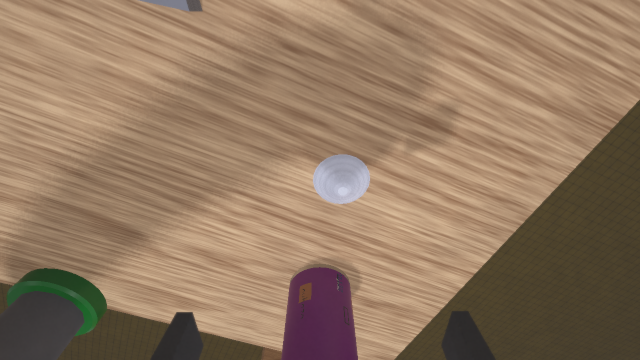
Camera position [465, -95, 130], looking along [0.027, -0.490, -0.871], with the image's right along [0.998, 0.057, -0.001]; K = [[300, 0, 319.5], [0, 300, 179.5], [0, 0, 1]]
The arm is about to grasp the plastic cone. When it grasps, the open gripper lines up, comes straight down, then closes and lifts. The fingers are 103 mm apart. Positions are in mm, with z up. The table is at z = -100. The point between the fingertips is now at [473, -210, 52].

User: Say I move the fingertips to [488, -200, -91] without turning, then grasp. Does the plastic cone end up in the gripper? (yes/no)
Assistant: no

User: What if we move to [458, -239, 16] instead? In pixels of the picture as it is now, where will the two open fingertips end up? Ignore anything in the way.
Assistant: [202, 302] and [384, 301]

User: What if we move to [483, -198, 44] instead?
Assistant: [224, 296] and [470, 296]

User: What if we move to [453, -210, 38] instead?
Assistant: [164, 299] and [391, 299]
